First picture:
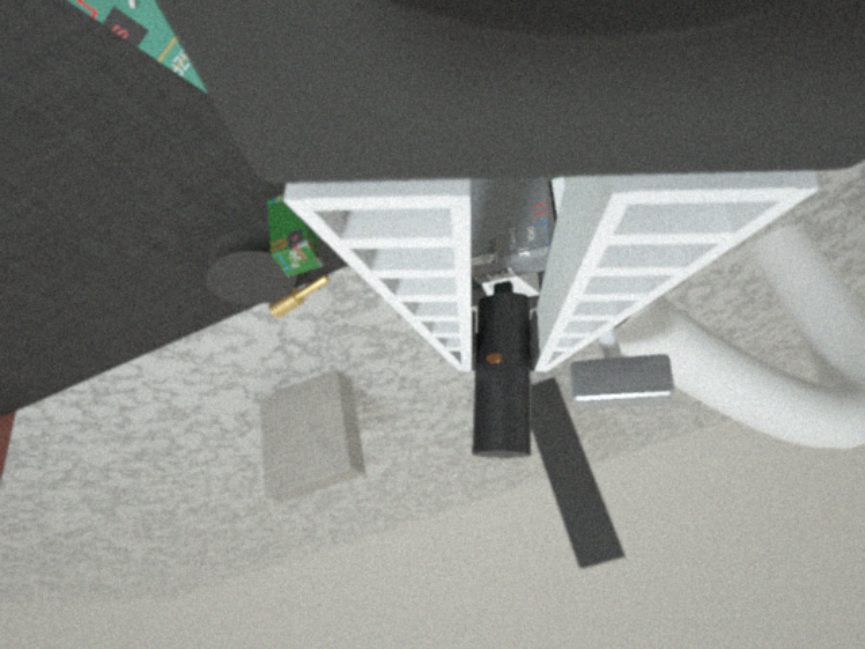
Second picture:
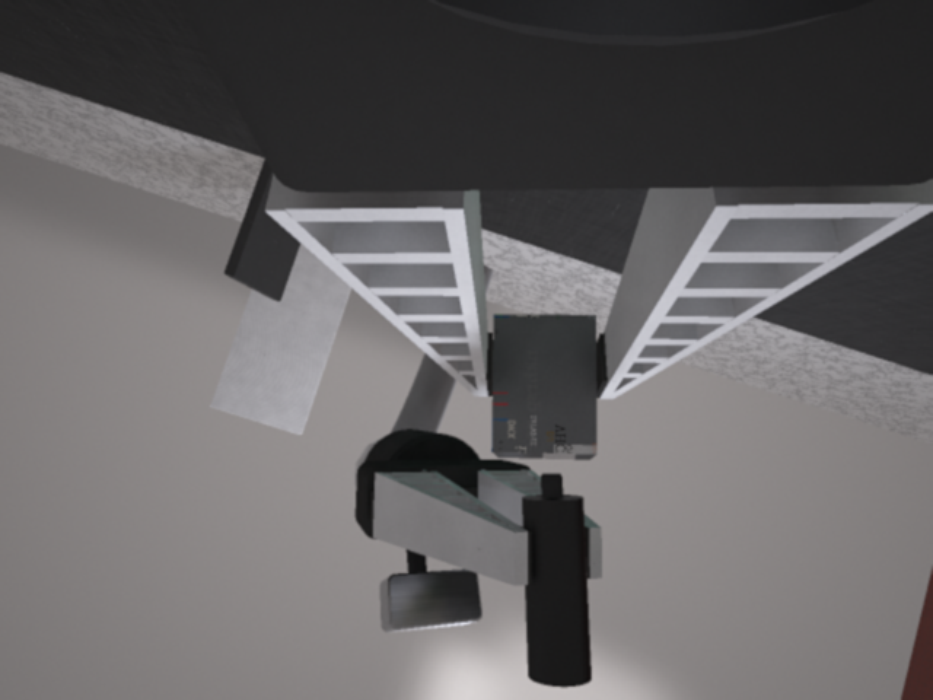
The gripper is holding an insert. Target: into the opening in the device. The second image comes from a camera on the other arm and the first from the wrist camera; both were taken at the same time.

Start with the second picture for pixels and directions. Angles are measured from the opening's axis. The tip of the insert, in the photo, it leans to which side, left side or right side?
left
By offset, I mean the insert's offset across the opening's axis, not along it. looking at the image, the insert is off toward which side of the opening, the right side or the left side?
the left side
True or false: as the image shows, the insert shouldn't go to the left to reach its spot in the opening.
True
